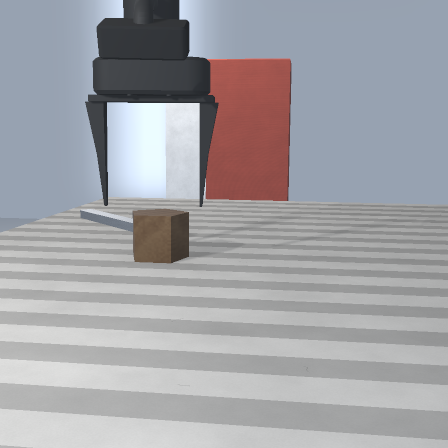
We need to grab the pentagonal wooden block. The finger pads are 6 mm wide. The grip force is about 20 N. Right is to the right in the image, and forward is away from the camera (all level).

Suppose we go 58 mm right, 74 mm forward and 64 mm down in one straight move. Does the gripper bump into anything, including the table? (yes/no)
yes
